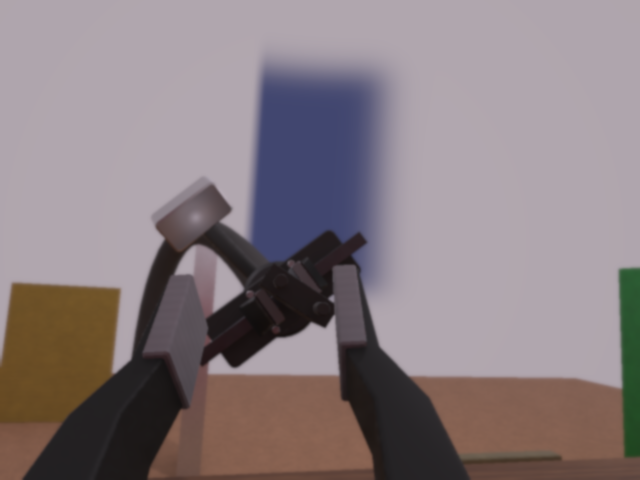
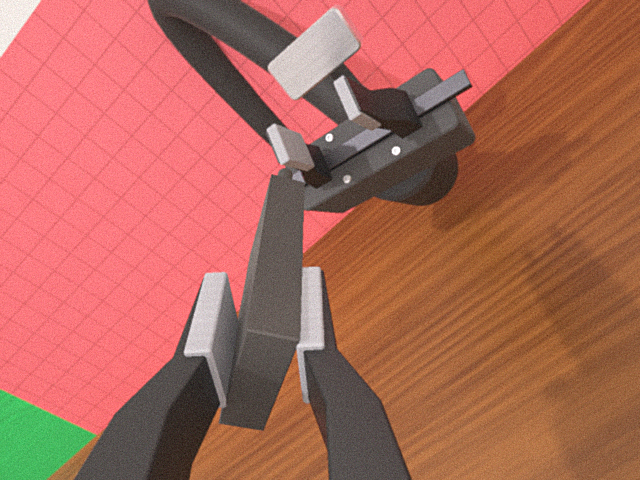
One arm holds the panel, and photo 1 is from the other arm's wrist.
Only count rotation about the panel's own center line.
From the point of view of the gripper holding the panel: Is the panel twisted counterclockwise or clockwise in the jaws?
clockwise
